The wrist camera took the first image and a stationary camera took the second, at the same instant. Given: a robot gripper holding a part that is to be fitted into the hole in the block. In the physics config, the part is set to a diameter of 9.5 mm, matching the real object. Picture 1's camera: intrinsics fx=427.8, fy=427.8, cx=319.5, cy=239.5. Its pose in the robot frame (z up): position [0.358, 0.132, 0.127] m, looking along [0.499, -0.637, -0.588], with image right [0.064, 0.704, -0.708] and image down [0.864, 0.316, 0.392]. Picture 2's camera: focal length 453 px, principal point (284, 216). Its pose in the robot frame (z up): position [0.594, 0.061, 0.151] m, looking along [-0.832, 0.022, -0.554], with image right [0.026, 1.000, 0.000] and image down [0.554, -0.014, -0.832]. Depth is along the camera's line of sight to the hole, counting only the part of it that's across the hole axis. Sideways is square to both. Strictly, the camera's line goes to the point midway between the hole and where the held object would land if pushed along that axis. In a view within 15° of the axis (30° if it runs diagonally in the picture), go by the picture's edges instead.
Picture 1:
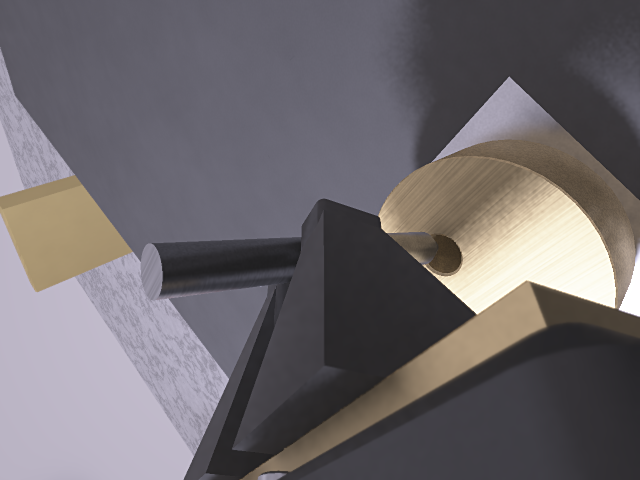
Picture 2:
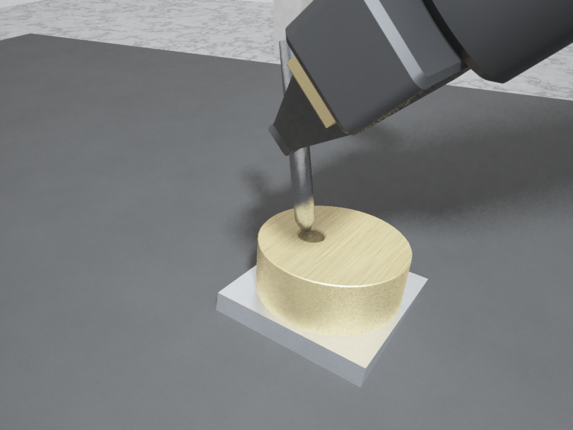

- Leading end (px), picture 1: (432, 247)
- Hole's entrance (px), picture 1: (440, 255)
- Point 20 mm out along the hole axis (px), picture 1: (405, 281)
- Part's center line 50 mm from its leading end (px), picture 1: (302, 258)
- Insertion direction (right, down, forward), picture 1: [0.66, -0.33, 0.68]
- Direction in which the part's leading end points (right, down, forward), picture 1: [0.74, -0.04, 0.67]
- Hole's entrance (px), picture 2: (311, 234)
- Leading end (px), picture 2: (305, 231)
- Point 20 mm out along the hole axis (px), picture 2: (315, 195)
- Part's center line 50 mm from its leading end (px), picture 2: (296, 120)
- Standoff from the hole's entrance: 1 mm
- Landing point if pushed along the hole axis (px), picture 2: (305, 232)
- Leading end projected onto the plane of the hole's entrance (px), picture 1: (434, 246)

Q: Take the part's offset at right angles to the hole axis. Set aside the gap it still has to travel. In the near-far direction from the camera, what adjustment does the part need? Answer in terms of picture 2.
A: Move it nearer the camera.

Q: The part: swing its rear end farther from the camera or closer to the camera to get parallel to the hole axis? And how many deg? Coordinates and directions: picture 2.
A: Closer, 13.9 deg

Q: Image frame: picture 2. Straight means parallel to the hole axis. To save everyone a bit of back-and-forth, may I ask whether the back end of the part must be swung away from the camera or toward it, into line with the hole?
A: Toward

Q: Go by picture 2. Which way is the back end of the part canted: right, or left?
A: It's canted left.

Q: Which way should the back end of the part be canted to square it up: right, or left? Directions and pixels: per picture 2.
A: It should be canted right.
